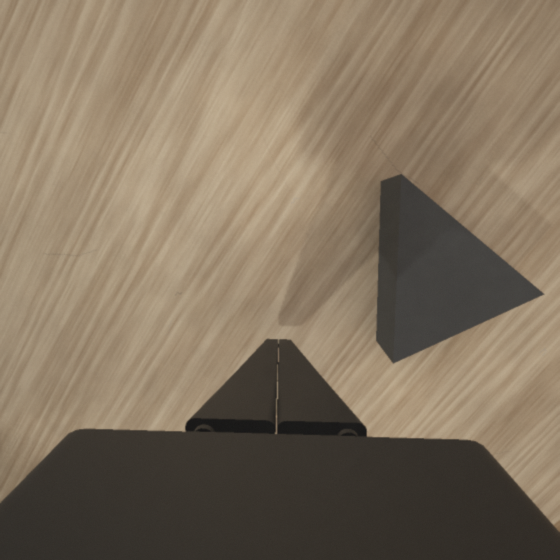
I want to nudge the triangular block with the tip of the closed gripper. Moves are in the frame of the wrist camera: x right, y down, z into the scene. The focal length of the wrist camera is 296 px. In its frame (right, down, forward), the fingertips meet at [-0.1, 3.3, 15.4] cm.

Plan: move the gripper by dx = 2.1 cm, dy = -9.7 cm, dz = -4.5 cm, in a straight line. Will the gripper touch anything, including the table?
No
